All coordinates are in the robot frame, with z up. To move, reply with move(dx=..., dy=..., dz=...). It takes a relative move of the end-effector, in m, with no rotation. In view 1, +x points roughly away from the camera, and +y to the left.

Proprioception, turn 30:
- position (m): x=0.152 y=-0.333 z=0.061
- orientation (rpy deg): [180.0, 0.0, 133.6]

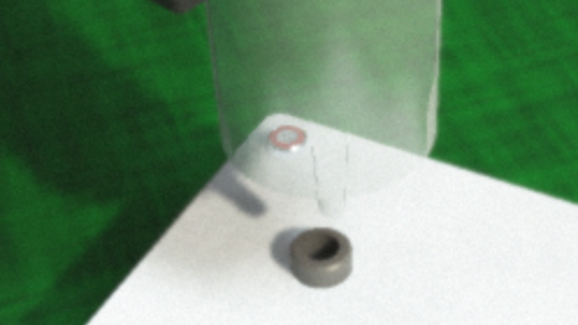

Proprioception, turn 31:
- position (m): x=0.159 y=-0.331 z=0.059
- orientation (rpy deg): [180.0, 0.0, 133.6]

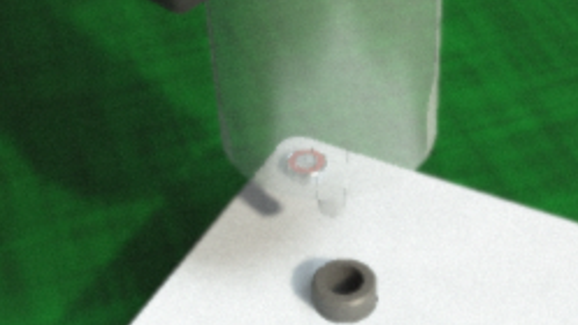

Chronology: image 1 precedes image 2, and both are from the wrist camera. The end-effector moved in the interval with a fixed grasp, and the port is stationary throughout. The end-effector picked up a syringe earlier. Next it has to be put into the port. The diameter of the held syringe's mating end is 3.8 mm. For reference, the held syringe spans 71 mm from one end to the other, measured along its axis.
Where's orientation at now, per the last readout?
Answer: [180.0, 0.0, 133.6]
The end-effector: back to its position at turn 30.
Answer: move(dx=-0.007, dy=-0.002, dz=0.002)
